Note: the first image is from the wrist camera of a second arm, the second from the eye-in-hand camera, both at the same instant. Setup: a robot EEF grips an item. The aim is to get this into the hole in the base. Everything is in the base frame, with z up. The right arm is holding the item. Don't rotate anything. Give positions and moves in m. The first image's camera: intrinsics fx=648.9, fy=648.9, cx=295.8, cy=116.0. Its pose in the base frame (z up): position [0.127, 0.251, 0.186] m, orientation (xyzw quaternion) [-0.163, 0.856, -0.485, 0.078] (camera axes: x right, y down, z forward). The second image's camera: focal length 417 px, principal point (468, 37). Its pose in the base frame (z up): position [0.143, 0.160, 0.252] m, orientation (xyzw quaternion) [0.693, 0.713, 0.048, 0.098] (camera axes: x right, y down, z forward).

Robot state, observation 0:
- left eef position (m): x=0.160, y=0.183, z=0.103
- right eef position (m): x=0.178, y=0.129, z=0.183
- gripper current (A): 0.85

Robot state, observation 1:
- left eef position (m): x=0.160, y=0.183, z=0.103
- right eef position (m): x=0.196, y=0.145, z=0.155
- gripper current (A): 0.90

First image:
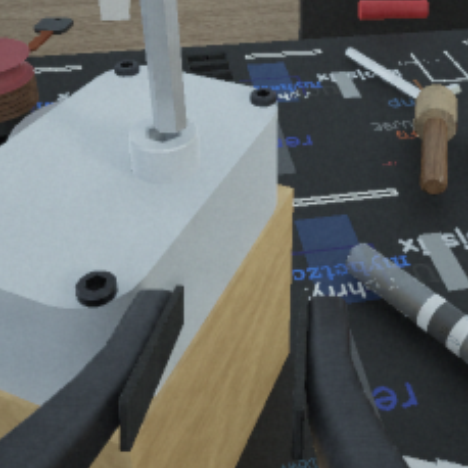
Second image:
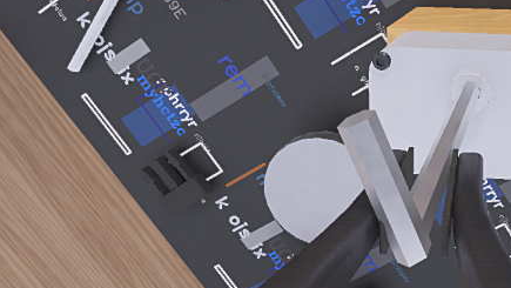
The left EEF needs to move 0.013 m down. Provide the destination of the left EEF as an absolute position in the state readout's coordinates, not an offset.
x=0.160, y=0.183, z=0.090

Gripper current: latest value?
0.90 A

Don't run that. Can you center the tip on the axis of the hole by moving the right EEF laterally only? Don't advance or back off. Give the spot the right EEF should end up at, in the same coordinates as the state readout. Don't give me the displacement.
x=0.198, y=0.145, z=0.155
